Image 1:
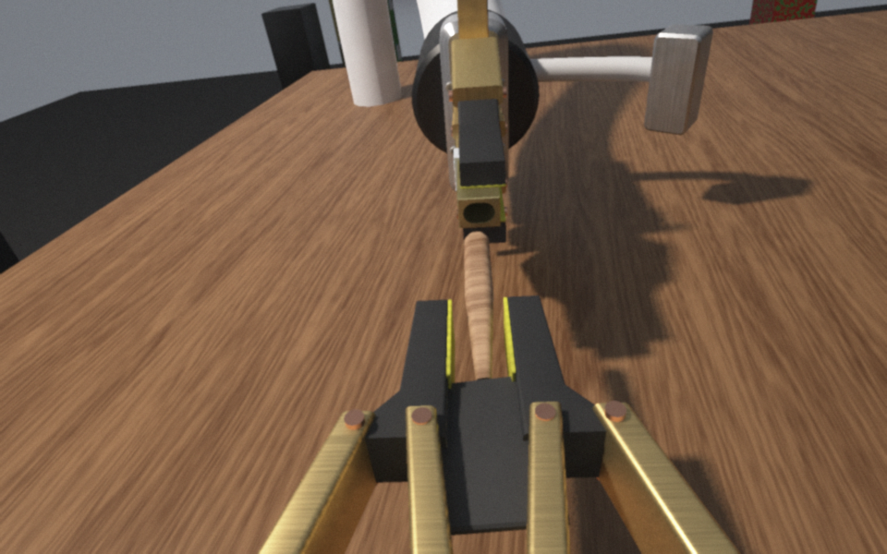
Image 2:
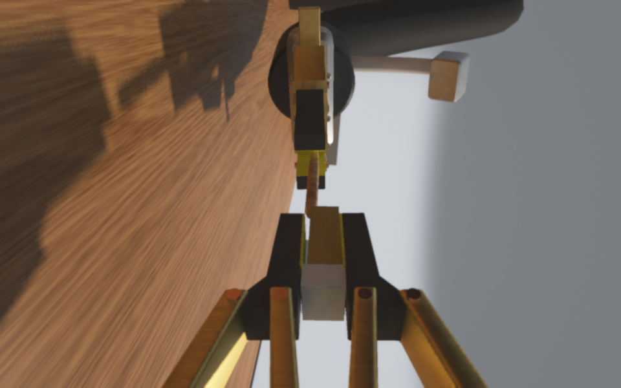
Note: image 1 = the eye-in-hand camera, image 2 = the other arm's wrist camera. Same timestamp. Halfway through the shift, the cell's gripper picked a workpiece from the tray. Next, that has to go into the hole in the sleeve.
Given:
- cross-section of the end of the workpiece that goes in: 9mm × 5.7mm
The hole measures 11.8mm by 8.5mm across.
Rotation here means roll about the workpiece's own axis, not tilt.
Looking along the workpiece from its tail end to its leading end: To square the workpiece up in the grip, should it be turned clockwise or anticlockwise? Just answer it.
Clockwise

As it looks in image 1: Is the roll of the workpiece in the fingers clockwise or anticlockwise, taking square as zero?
Anticlockwise

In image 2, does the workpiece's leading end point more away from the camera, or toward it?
Toward

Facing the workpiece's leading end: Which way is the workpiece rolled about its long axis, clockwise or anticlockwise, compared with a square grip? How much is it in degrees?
Clockwise, 6 degrees
